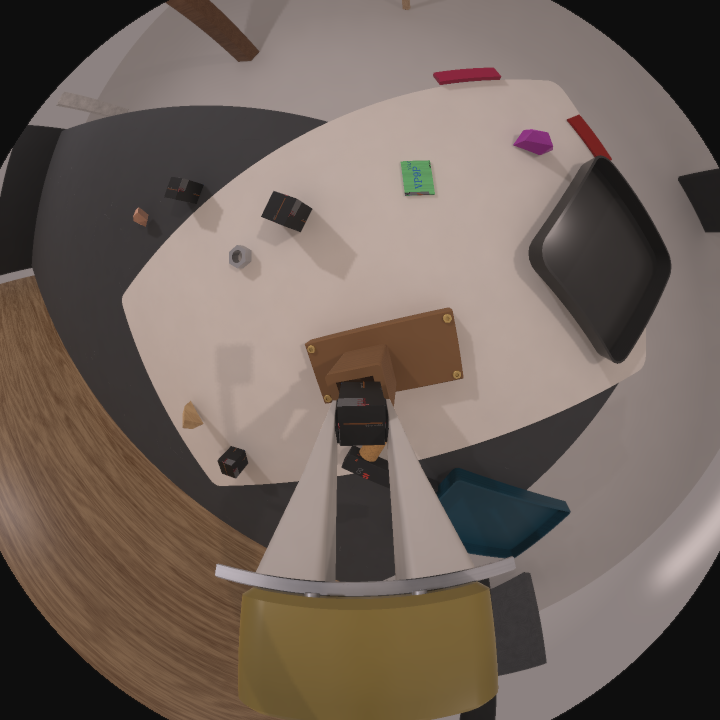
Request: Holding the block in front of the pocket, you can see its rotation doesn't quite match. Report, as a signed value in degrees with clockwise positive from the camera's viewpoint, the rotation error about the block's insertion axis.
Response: +13.8 degrees
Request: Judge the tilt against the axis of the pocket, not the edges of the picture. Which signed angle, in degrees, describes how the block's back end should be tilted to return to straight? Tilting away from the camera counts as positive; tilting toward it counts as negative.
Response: +6.6°
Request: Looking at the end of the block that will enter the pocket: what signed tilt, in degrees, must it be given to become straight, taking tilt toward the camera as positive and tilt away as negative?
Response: 6.6°
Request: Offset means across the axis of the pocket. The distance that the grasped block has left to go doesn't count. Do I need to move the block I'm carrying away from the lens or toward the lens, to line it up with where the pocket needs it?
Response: I need to move it away from the lens.
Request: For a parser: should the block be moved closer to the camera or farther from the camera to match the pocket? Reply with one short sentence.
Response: It should be moved farther from the camera.
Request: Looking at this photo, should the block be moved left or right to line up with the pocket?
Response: It should be moved left.
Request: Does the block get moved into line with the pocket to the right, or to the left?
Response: left
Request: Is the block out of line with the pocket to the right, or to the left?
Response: right
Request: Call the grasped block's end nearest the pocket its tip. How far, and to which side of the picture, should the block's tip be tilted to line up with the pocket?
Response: 8.7° to the right
